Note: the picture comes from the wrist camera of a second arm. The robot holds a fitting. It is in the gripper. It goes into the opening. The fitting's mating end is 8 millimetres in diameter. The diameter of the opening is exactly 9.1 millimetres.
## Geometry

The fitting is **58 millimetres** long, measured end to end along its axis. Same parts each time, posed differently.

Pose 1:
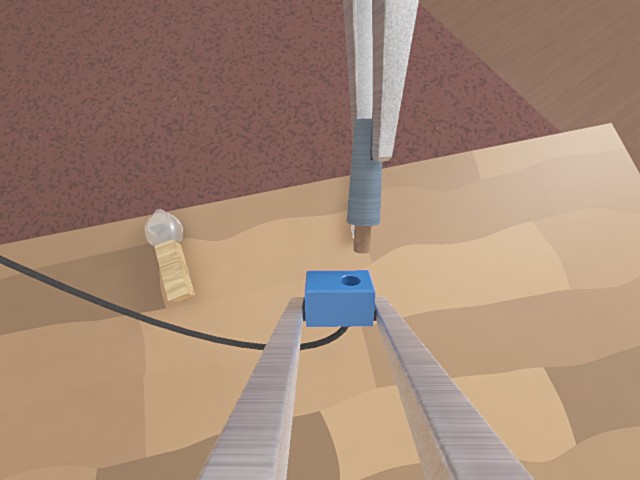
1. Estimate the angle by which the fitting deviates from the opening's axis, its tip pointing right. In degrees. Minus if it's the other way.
-1
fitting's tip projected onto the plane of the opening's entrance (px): [360, 271]
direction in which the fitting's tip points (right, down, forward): [-0.01, 0.95, 0.31]

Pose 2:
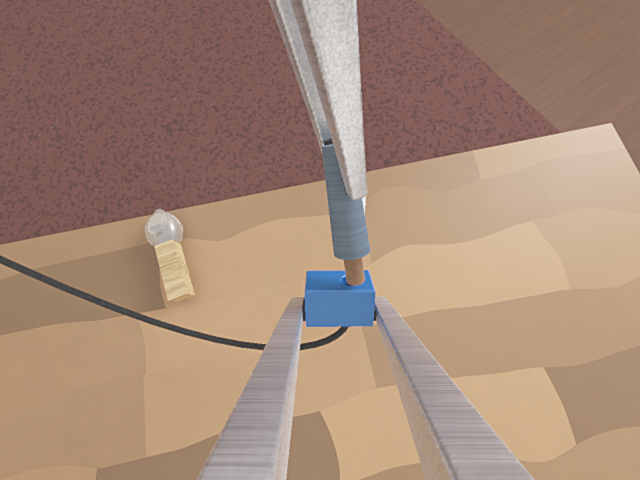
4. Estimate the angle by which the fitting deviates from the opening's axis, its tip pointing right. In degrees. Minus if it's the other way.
9
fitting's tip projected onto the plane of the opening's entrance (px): [355, 288]
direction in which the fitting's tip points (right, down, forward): [0.17, 0.92, 0.36]

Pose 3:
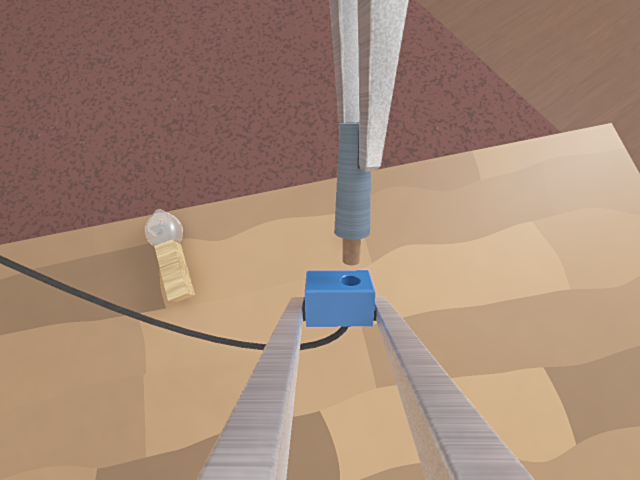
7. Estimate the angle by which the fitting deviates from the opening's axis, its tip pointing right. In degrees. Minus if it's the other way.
0
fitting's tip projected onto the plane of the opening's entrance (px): [350, 280]
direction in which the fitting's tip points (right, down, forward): [0.02, 0.91, 0.41]
